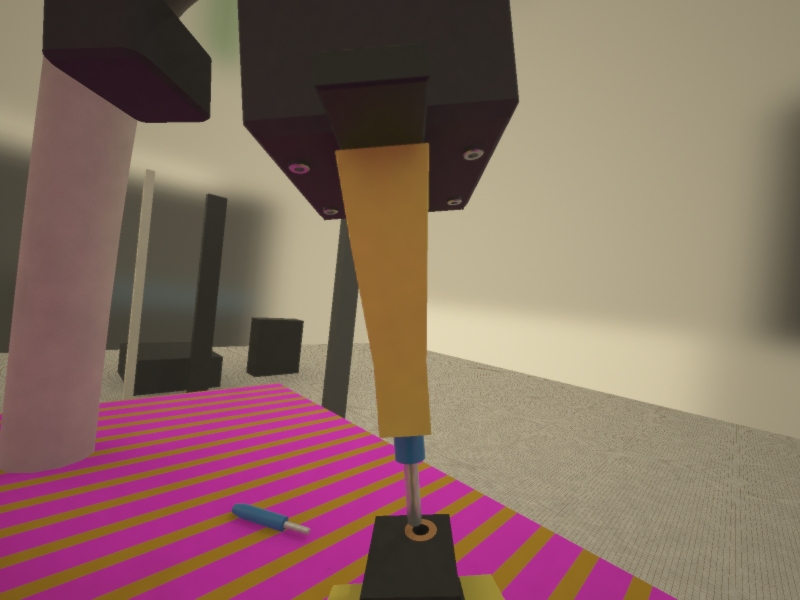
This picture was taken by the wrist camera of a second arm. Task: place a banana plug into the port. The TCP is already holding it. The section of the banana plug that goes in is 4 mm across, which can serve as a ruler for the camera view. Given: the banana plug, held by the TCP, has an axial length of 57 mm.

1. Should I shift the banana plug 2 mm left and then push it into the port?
No. That move goes the wrong way. Swing the banana plug's tail end 4° towards the camera, pivoting on its tip. Shift the banana plug 2 mm right. Then guide it straight in.
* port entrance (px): (420, 529)
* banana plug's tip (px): (414, 524)
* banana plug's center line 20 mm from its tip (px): (409, 450)
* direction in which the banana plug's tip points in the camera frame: [0.07, 1.00, -0.06]
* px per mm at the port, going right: 3.6
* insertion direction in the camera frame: [0.07, 1.00, 0.01]
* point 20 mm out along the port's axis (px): (416, 458)
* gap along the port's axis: 2 mm
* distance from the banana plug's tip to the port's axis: 2 mm
